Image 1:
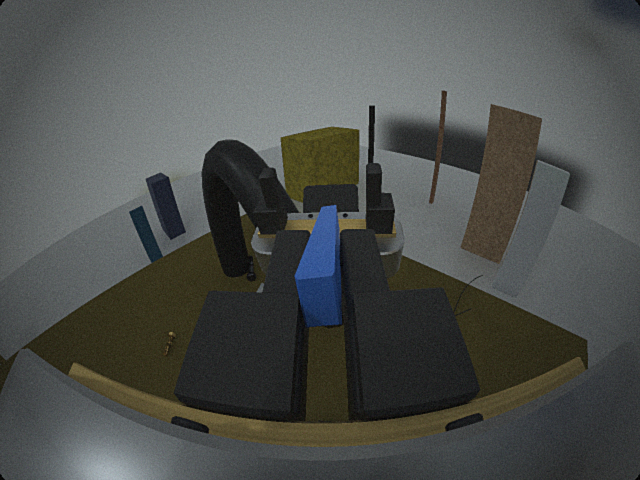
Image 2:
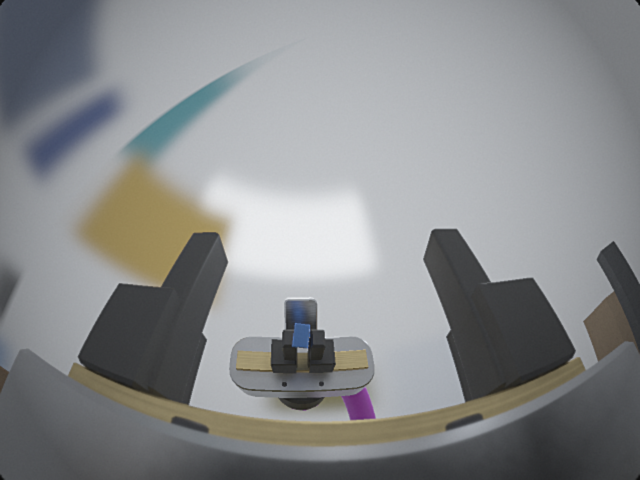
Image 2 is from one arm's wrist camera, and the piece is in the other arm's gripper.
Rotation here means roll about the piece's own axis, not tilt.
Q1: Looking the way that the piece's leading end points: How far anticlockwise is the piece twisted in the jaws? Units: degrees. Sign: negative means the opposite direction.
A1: 8
